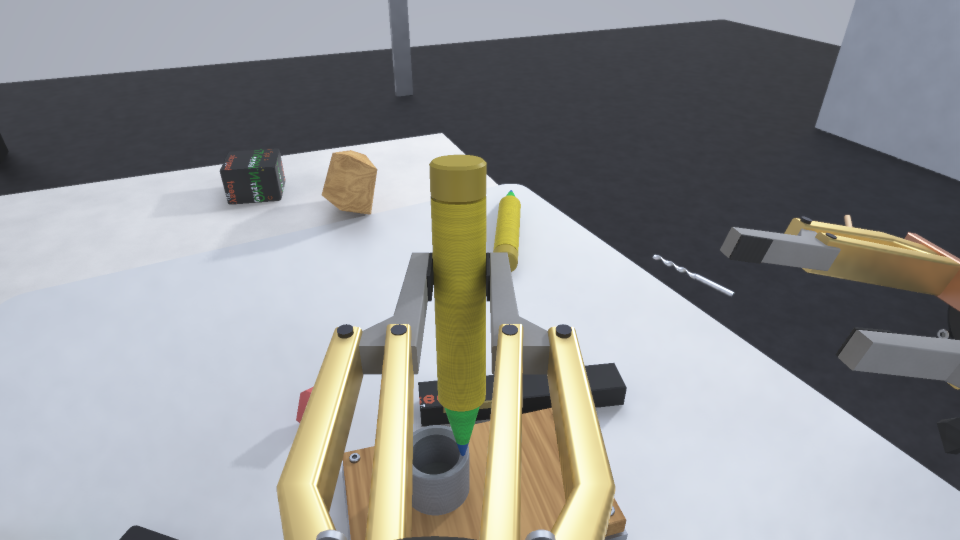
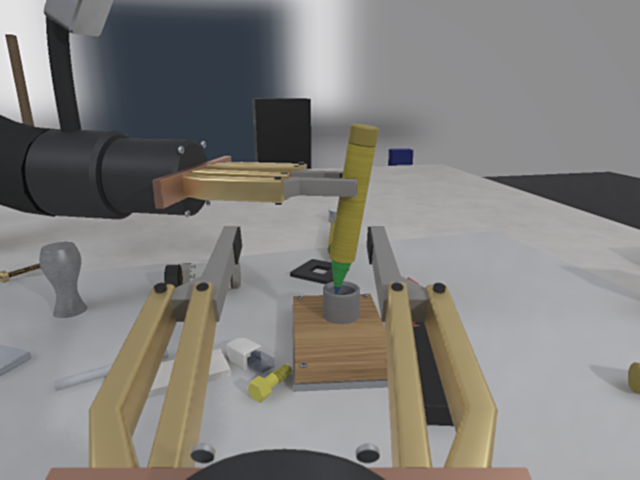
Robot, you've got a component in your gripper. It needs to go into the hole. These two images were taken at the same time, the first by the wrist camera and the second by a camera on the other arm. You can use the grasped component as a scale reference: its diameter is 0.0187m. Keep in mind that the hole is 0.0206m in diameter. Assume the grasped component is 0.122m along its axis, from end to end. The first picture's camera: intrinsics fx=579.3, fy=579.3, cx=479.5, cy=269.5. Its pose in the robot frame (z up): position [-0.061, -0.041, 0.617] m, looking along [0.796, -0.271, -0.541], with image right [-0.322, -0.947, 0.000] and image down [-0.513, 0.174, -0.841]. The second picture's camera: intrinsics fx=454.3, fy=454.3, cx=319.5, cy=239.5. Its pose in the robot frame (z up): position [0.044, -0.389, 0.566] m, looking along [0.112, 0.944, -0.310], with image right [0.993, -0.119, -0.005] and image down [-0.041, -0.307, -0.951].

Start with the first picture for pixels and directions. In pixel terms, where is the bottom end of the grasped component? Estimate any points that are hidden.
[462, 454]
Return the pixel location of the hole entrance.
[434, 450]
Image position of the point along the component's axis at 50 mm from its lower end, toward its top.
[461, 350]
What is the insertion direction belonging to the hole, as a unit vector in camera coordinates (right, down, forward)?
[0.00, 0.84, 0.54]
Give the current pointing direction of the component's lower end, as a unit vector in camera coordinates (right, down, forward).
[0.00, 0.91, 0.41]
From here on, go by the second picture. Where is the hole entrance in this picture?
[341, 288]
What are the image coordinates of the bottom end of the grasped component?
[336, 293]
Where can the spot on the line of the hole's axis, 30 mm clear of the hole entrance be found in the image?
[341, 251]
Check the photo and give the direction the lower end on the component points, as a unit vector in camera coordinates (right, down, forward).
[-0.14, 0.93, 0.33]
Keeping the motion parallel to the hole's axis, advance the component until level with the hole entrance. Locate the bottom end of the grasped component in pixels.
[336, 294]
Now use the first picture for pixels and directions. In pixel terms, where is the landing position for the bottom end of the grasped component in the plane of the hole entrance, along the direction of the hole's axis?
[462, 454]
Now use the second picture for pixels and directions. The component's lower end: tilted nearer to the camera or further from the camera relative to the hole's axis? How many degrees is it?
further, 1°
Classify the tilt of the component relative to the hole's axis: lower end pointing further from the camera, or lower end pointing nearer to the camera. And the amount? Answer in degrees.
further, 1°
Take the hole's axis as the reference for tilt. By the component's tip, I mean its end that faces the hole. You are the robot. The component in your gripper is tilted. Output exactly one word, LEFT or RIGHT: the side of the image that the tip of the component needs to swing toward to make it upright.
RIGHT
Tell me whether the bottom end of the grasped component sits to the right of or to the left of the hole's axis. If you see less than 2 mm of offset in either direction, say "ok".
left
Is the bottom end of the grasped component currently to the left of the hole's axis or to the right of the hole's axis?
left
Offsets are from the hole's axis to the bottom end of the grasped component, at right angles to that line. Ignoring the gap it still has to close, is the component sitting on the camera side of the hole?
Yes
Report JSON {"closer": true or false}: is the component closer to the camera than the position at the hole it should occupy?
{"closer": true}
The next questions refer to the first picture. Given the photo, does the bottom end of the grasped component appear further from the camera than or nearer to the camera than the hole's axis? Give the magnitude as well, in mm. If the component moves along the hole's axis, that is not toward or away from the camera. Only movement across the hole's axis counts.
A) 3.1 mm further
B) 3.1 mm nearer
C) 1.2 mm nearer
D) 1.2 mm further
B
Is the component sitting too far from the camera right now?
No
